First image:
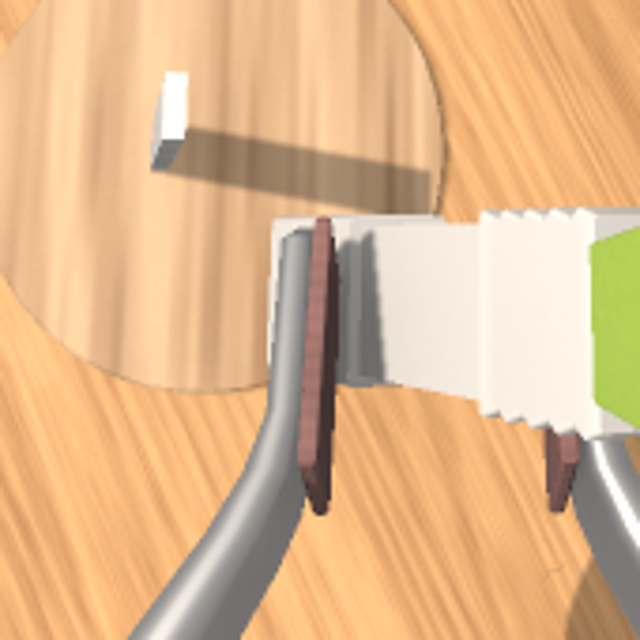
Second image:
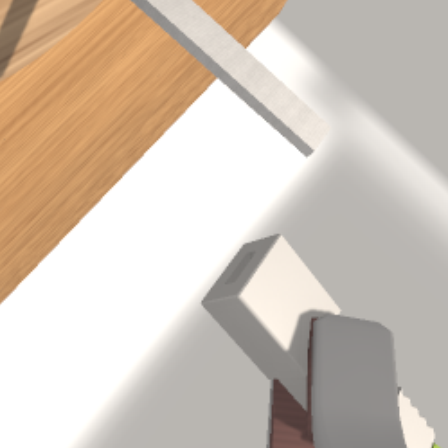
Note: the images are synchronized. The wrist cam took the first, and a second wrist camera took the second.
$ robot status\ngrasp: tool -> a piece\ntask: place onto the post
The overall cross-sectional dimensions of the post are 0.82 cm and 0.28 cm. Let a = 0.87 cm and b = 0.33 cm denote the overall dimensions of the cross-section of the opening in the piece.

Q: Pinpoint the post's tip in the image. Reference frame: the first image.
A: (175,105)
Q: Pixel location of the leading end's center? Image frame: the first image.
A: (313,291)
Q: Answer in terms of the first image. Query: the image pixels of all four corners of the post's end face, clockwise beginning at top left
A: (165,72), (187,72), (184,139), (161,139)
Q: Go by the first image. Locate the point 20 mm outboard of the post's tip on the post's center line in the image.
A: (182,84)
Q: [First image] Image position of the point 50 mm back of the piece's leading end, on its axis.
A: (554,312)
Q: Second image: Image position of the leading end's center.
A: (241,267)
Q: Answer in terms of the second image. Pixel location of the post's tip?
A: (319,142)
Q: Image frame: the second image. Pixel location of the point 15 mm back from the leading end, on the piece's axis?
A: (286,321)
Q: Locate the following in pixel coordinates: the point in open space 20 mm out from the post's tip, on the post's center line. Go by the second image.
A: (392,208)
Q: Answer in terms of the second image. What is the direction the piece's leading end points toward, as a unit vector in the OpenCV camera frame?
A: [-0.55, -0.77, -0.33]
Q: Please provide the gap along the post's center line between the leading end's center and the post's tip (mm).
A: 4.4 mm
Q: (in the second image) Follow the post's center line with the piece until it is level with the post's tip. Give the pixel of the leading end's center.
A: (223,252)
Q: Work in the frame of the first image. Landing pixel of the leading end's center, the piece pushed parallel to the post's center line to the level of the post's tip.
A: (308,290)
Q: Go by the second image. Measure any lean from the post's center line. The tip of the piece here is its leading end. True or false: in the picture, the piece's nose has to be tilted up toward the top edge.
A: False
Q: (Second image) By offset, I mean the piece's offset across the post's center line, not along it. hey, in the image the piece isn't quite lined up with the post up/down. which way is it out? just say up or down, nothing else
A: down
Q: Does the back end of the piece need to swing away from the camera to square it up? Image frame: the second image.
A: No
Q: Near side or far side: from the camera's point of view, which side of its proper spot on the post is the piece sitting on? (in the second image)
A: Near side
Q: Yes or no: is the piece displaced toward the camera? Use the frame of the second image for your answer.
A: Yes
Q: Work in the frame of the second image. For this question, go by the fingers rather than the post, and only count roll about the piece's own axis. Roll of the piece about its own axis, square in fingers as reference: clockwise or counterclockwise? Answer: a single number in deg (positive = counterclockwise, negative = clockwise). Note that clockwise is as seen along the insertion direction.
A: 0
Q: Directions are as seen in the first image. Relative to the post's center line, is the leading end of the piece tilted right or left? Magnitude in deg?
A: left, 16°
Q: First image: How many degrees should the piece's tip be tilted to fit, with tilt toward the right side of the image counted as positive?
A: 16°
